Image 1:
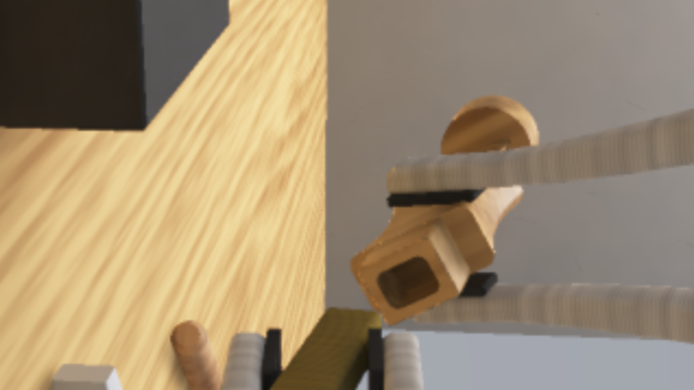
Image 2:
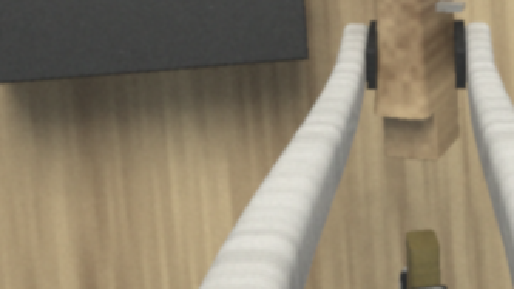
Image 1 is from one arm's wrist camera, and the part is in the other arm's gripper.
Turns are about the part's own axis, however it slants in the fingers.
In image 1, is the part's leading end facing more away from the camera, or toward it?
Toward

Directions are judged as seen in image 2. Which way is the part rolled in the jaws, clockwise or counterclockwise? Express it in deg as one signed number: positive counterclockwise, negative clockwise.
-21

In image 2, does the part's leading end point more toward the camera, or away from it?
Away

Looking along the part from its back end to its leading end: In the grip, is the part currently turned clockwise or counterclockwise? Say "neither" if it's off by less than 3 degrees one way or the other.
Clockwise
